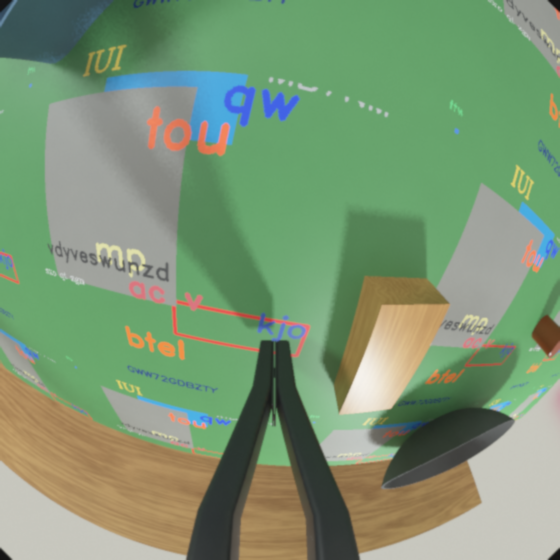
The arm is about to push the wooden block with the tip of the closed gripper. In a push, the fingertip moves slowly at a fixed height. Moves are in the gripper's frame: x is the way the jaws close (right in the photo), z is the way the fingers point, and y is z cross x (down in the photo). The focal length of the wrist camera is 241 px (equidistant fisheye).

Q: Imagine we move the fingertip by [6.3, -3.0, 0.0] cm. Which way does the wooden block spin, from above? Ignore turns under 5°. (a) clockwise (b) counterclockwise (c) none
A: a

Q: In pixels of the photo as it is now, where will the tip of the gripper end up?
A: [403, 308]

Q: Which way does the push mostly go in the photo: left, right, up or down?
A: right

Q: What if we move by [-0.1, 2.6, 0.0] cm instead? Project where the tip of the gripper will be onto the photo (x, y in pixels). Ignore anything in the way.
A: [273, 383]
